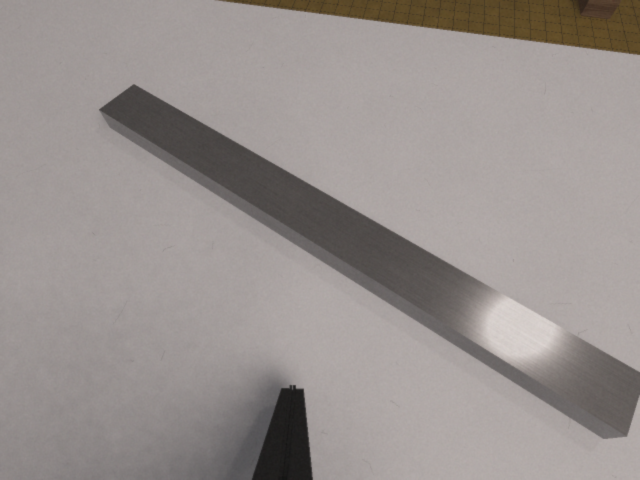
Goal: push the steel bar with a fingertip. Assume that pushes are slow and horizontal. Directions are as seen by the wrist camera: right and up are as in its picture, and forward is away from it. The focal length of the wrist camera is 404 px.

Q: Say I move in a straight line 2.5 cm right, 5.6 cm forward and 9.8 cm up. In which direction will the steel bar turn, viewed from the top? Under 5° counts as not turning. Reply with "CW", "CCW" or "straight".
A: CCW

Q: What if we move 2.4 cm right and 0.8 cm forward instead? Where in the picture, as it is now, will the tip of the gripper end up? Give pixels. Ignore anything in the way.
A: (362, 395)

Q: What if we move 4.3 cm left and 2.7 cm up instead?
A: (167, 325)
